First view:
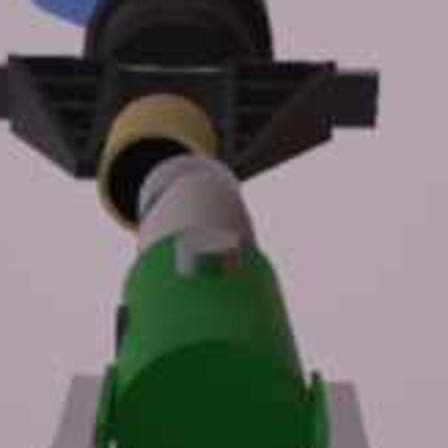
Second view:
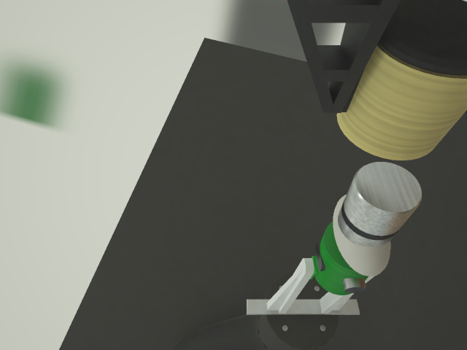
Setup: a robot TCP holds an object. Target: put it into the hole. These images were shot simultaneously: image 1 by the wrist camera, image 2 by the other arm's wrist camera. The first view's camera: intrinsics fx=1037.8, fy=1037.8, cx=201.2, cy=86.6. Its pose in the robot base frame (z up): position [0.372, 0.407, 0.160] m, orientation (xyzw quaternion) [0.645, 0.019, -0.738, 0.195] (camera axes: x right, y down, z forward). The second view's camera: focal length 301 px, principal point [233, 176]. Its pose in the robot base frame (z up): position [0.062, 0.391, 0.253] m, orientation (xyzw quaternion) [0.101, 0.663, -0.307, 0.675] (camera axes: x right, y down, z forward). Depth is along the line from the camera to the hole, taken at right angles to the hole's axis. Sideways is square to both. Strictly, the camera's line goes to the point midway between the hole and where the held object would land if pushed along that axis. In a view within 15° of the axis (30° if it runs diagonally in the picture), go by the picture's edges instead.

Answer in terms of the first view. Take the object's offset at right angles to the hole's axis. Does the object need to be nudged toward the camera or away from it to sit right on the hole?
Away from it
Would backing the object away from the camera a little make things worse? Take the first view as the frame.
No
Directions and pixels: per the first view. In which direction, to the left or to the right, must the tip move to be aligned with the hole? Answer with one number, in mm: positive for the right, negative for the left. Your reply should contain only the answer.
-9
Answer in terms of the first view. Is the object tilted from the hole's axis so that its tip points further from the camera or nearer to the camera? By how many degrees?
Further, 3°
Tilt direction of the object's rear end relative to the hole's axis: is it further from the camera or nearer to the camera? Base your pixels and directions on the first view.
Nearer
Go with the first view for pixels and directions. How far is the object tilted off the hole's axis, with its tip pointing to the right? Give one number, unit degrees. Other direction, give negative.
-4
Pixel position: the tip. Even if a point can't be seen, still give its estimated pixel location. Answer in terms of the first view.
[191, 202]
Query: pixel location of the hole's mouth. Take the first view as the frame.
[156, 183]
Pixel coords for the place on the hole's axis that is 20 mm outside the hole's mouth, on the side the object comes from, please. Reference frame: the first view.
[151, 216]
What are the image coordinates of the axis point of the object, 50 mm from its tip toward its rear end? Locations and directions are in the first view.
[201, 301]
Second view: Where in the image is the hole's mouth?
[386, 121]
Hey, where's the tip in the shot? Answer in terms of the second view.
[387, 185]
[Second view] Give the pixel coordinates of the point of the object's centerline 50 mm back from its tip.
[354, 242]
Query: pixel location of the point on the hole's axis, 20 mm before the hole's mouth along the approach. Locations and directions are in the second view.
[363, 160]
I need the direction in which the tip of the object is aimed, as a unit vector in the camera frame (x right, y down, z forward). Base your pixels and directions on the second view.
[-0.07, -0.60, -0.80]
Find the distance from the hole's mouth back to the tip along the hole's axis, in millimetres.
27 mm
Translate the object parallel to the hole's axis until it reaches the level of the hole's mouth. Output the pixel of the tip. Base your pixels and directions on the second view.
[425, 137]
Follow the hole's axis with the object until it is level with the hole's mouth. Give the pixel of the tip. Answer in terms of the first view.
[194, 160]
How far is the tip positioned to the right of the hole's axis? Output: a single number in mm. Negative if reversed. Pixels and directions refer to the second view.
+12
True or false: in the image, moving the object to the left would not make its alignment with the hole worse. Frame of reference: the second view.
True
